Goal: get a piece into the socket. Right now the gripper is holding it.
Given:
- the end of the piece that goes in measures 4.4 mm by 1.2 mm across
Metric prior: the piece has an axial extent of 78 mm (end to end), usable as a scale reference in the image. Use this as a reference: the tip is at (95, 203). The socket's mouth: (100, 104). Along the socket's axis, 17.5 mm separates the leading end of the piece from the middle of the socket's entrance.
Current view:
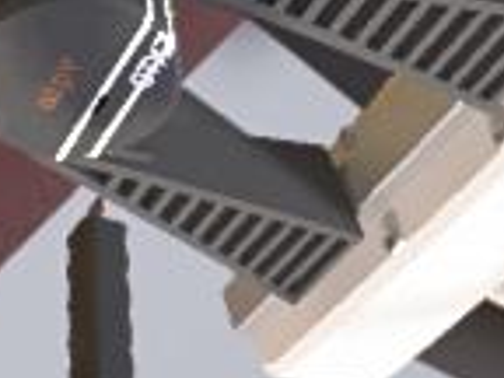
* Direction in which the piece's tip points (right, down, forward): [0.00, -0.82, 0.57]
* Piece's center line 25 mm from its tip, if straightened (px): (102, 345)

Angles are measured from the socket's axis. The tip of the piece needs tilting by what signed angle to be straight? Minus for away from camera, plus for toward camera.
-3°

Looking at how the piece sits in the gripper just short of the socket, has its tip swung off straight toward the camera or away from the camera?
Its tip has swung 3° toward the camera.
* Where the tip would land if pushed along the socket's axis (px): (91, 122)
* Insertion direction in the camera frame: [-0.01, -0.78, 0.62]
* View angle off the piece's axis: 51 deg
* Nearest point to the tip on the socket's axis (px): (105, 185)
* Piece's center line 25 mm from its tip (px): (100, 351)

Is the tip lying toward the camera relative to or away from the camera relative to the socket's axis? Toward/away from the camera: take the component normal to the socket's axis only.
Away

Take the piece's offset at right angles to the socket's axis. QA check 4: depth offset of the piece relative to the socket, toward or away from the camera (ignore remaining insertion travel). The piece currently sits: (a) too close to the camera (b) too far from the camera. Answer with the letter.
b

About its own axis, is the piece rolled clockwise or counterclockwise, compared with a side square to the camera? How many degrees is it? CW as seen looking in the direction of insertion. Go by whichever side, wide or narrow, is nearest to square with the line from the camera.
Can't tell exactly from this view: probably between 58 deg clockwise and 19 deg clockwise. A closer look or another angle would help.

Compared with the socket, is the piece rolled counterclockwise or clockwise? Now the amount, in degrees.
Unclear from this view: somewhere between 28 deg clockwise and 11 deg counterclockwise. I'd look again from closer, or from another side.
